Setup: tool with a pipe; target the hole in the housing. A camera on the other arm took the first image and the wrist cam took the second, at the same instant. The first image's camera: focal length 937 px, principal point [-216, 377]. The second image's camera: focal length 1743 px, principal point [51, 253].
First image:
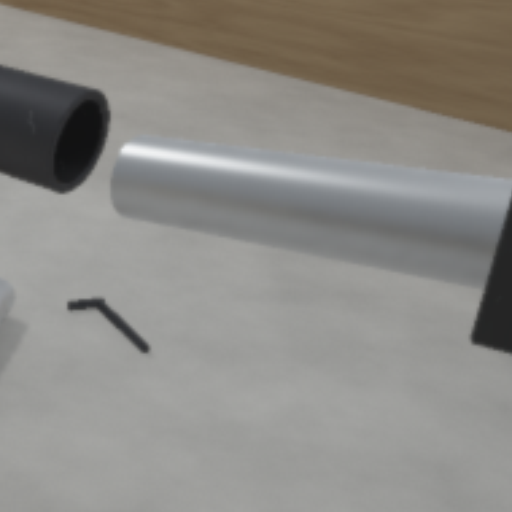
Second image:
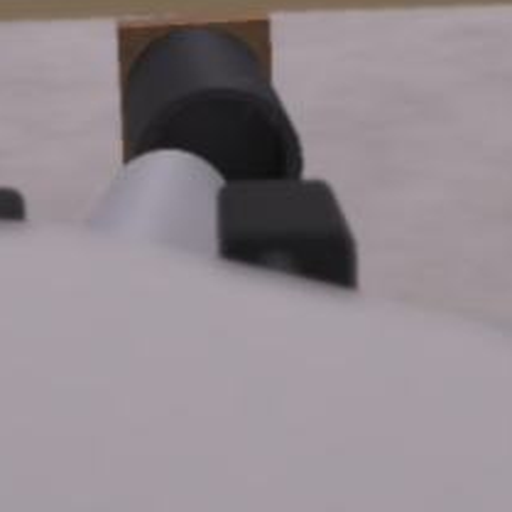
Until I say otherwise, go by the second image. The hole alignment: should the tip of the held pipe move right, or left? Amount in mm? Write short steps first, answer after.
Tip at [168, 215], hole at [219, 168]
Gap along the axis ≈ 19.8 mm
Pushed straight in, it lands at [159, 174]
Its miss has a component of 58.6 px left
Scale that way ≈ 6.91 px/mm
Offset = 58.6 / 6.91 = 8.5 mm
=> right, 8.5 mm
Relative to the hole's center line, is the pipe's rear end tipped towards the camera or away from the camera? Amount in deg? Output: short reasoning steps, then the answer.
Tip at [168, 215]
20 mm back along its center line: [159, 239]
If it were straight, that would be at [178, 265]
The difference has a component of 28.8 px towards the camera
At about 7.66 px/mm, that's 28.8 / 7.66 = 3.8 mm
Its rear end leans asin(3.8 / 20) = 11° that way, so its tip points away from the camera
=> towards, 11°
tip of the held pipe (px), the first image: [136, 176]
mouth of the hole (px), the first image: [80, 143]
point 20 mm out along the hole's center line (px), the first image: [158, 166]
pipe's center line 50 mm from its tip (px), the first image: [380, 216]
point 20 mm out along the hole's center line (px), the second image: [232, 210]
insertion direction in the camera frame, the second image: [0.00, -0.33, 0.95]
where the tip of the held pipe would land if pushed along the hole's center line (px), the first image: [58, 152]
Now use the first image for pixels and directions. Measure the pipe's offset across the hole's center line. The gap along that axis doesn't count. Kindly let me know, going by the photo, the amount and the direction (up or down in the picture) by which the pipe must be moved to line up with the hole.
Up, 3.4 mm
